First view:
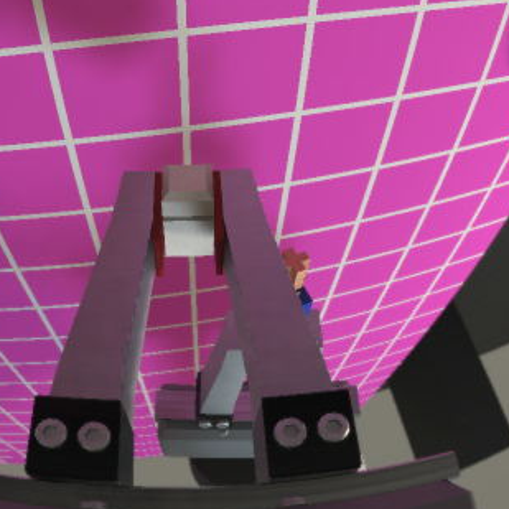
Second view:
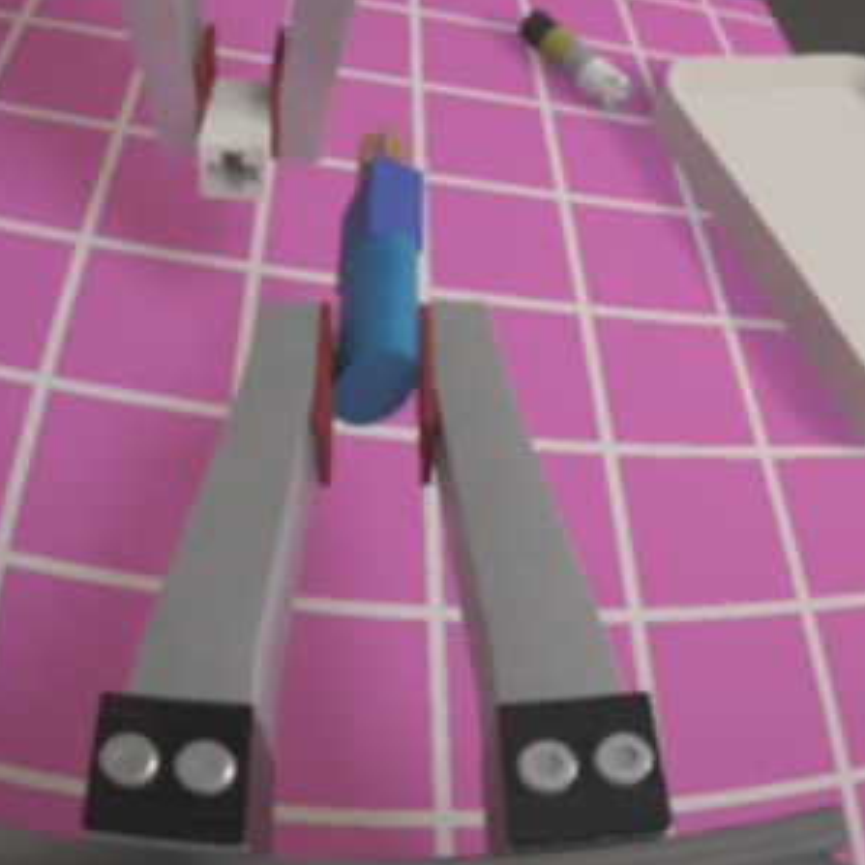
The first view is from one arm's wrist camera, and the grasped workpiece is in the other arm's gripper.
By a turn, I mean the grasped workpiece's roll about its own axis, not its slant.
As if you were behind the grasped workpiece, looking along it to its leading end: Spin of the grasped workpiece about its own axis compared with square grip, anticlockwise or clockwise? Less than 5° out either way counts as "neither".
Clockwise

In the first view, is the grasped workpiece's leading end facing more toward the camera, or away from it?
Toward

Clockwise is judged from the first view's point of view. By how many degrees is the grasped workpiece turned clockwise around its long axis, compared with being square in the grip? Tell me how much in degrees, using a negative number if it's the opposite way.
-23

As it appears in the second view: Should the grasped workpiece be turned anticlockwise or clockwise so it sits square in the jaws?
Anticlockwise

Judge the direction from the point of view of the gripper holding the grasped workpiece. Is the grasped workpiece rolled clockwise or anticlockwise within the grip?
Clockwise
